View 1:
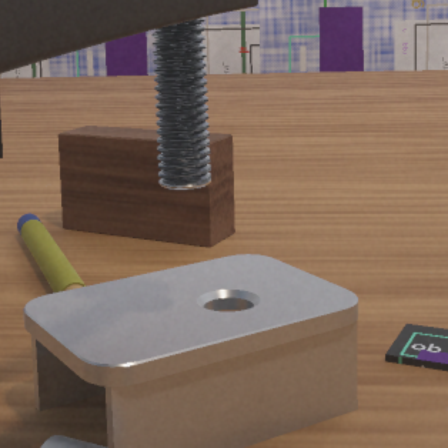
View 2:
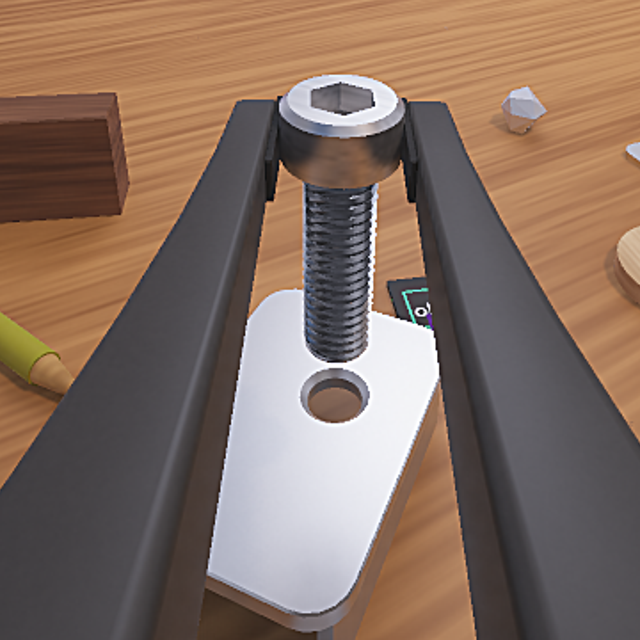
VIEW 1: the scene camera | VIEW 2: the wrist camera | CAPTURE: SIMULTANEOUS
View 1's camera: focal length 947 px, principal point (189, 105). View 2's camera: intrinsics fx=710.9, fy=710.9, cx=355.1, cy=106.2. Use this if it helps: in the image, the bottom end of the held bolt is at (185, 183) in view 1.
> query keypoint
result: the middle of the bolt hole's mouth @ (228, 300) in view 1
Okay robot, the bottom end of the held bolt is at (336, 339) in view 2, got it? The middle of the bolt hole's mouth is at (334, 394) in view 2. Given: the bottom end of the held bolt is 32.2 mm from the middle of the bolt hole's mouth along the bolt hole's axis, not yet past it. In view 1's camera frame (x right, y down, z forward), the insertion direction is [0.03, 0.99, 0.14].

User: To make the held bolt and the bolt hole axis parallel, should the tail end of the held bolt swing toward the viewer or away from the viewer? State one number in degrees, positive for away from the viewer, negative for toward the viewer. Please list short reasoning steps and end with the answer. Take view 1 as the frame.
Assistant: If it were straight, the held bolt would be seen about 77° from end-on
It's seen about 75° from end-on
Its tail end leans 77 - 75 = 2° toward the viewer, so its leading end points away from the viewer
Answer: 2
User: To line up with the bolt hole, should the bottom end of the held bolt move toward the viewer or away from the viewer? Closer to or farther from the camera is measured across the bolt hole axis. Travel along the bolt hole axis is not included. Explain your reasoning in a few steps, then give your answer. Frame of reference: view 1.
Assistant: View 1: leading end at (185, 183), bolt hole at (228, 300)
View 2: leading end at (336, 339), bolt hole at (334, 394)
Let g be the gap along the axis, d the offset away from view 1's camera, and s the offset to the right in view 1
s ≈ -9.2 mm
In view 1 it looks 25.5 mm out along the axis: 0.94 g + 0.34 d + 0.01 s = 25.5
In view 2 it looks 0.3 mm across the axis (right is positive): -0.57 d + 0.82 s = 0.3
Solving: g = 32.2 mm, d = -13.8 mm
Answer: away
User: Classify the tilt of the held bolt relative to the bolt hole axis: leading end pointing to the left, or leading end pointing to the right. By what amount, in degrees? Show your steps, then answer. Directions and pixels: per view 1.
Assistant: Leading end at (185, 183)
30 mm back along its center line: (179, 48)
If it were straight, that would be at (180, 47)
The difference has a component of 1.5 px to the left
At about 4.63 px/mm, that's 1.5 / 4.63 = 0.3 mm
Its tail end leans asin(0.3 / 30) = 1° that way, so its leading end points to the right
Answer: right, 1 degree
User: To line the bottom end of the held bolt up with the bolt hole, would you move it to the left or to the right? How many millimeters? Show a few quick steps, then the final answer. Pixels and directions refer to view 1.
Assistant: Leading end at (185, 183), bolt hole at (228, 300)
Gap along the axis ≈ 32.2 mm
Pushed straight in, it lands at (189, 322)
Its miss has a component of 39.5 px to the left
Scale that way ≈ 4.29 px/mm
Offset = 39.5 / 4.29 = 9.2 mm
Answer: right, 9.2 mm
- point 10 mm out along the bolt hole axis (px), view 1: (227, 259)
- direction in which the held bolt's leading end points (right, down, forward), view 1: [0.04, 0.98, 0.18]
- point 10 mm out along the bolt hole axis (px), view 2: (335, 361)
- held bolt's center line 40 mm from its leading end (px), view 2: (341, 149)
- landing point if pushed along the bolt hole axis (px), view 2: (335, 461)
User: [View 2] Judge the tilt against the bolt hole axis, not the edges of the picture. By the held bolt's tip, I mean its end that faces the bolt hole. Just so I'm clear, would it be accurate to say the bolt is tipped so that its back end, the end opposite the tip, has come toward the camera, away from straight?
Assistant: Yes
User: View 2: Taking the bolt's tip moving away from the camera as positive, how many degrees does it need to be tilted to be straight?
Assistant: -2°
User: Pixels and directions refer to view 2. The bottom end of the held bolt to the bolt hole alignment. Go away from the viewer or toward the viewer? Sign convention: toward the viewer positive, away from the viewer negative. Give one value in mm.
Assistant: -16.5
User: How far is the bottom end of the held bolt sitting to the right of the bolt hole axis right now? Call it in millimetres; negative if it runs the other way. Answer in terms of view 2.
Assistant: 0.3
